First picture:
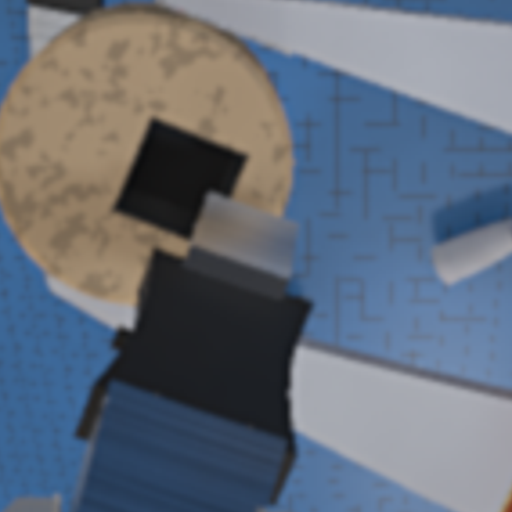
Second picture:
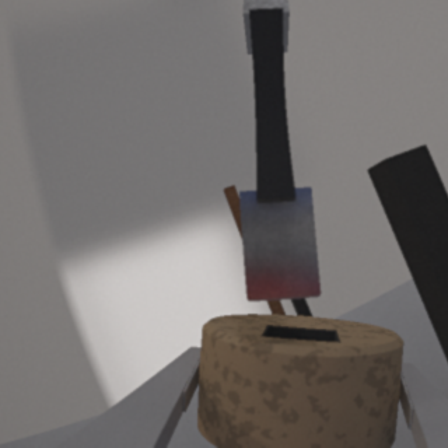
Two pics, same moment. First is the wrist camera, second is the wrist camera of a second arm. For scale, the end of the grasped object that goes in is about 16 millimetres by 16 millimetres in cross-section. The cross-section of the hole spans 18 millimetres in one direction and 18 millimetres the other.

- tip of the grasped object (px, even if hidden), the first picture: (239, 246)
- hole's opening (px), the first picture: (180, 183)
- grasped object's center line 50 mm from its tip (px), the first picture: (202, 382)
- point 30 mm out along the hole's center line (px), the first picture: (178, 224)
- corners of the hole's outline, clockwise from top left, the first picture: (152, 118), (246, 156), (208, 246), (114, 209)
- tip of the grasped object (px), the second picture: (283, 298)
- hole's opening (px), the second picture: (301, 333)
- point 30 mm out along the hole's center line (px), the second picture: (309, 218)
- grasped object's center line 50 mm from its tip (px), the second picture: (269, 95)
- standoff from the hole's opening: 10.1 mm
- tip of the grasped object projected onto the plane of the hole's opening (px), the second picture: (280, 341)
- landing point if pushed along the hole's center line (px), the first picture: (237, 232)
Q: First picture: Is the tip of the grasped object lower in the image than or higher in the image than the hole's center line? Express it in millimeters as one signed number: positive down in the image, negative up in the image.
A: 9.1
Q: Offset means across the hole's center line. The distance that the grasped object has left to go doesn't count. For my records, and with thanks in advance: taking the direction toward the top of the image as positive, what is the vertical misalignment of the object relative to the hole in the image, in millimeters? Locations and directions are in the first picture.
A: -9.1 mm
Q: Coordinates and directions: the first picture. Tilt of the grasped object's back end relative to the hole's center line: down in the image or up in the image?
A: down
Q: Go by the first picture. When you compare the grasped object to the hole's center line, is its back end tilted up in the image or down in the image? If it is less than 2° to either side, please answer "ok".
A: down
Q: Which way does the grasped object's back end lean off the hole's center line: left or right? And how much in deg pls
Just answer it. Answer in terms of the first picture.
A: left, 7°
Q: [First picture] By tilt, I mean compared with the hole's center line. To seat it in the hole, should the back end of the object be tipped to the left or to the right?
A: right
